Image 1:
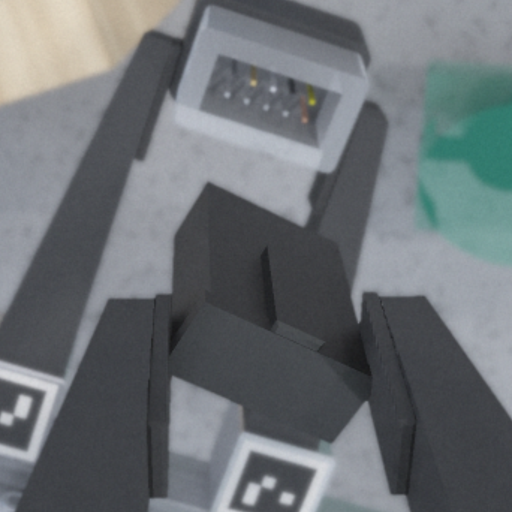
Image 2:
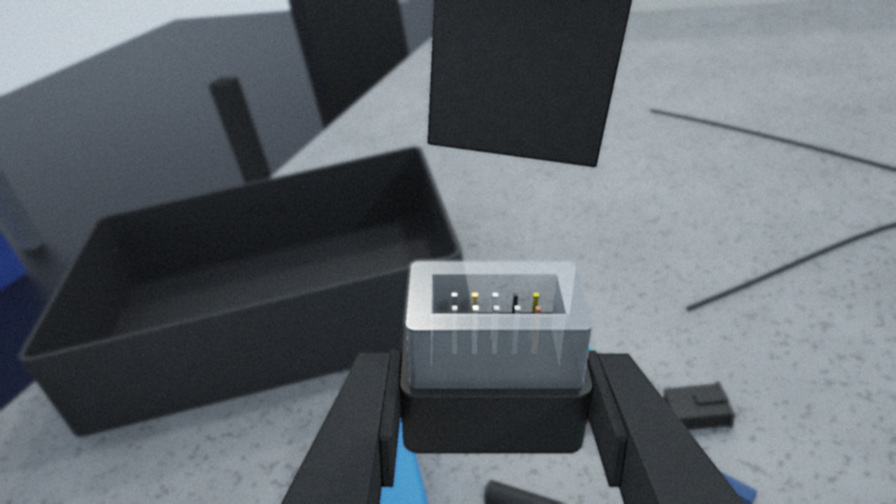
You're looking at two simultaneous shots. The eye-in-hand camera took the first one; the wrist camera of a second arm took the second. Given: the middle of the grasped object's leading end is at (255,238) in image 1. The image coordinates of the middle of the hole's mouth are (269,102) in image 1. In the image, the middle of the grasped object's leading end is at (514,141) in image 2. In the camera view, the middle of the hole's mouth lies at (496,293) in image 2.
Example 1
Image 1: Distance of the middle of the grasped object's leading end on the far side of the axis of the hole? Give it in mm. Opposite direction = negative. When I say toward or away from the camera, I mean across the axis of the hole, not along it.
6.8
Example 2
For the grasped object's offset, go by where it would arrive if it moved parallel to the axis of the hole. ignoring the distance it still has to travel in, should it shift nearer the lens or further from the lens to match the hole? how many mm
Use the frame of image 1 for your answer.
nearer the lens, 6.8 mm
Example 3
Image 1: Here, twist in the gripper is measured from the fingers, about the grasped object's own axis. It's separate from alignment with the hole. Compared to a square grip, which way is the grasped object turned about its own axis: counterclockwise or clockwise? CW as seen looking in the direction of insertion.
Clockwise
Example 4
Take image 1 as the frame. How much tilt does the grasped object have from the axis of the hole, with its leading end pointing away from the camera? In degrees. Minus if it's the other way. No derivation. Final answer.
-1
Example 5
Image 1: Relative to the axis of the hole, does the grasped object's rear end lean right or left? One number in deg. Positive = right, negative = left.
3
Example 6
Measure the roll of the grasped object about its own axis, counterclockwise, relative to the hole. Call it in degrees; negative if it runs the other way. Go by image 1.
-11
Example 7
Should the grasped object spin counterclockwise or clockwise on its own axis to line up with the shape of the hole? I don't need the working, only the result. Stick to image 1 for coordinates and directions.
Counterclockwise
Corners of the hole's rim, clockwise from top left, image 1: (218,53), (342,94), (319,149), (198,110)
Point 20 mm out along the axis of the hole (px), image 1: (271,162)
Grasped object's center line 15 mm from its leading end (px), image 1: (264,311)
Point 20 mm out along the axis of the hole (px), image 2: (503,168)
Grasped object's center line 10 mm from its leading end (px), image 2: (525,51)
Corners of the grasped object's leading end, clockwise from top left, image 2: (442,116), (595,136), (596,169), (426,146)
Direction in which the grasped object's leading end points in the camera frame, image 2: [-0.06, 0.83, 0.55]
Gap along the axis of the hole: 26.9 mm
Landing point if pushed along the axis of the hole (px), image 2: (502,325)
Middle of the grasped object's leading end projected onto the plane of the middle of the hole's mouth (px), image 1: (255,145)
